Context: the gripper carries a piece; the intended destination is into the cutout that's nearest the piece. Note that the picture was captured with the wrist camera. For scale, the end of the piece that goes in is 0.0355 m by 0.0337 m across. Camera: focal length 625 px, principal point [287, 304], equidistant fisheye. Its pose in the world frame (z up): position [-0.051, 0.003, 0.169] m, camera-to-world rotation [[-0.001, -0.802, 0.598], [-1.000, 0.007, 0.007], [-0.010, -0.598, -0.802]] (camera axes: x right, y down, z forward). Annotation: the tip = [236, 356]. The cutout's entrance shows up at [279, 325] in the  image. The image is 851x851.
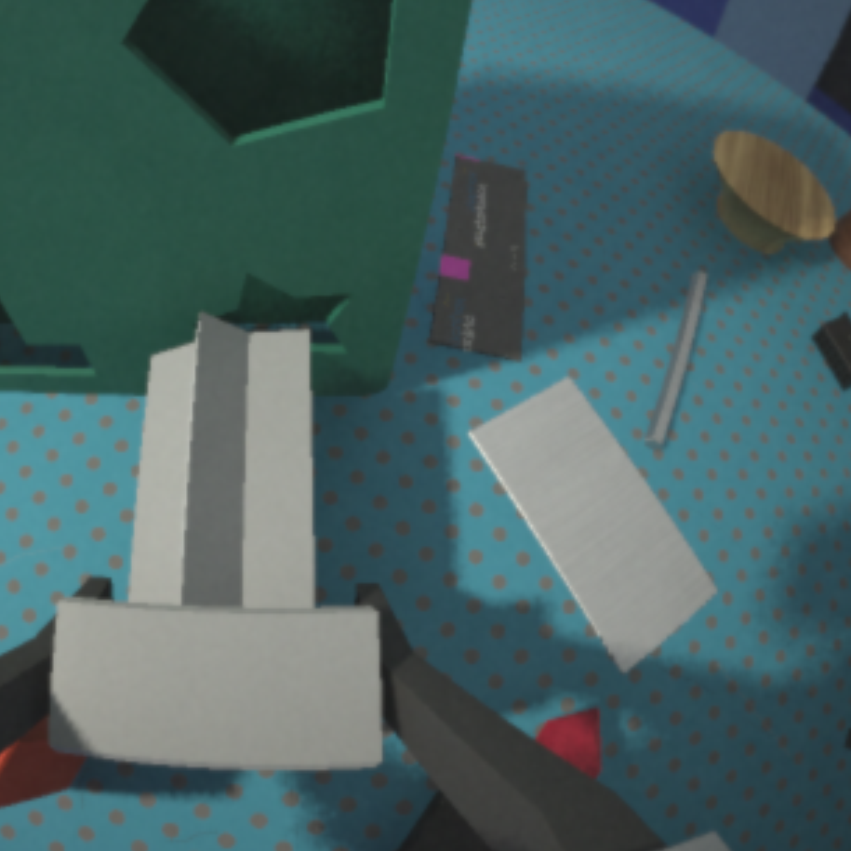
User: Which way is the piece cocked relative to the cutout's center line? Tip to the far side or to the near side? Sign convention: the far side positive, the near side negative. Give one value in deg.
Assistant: -3
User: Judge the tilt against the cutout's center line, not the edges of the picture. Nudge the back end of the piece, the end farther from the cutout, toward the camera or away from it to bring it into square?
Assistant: Toward the camera
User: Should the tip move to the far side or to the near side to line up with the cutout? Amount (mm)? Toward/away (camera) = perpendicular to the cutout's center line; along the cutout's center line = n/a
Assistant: near side, 2.0 mm
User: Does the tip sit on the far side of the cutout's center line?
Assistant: yes
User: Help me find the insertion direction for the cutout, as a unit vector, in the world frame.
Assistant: [1.00, 0.00, 0.00]
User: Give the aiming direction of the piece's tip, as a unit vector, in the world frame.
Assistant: [1.00, 0.00, 0.05]
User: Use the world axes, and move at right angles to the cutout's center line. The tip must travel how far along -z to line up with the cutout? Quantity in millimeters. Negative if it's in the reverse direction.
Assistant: -1.4
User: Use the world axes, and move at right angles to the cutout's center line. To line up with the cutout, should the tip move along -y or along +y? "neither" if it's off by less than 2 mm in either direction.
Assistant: -y
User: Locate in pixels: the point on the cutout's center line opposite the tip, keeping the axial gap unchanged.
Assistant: [279, 352]
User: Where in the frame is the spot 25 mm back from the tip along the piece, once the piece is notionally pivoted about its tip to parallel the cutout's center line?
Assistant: [231, 465]
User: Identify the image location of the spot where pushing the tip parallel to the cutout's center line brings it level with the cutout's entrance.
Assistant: [238, 329]
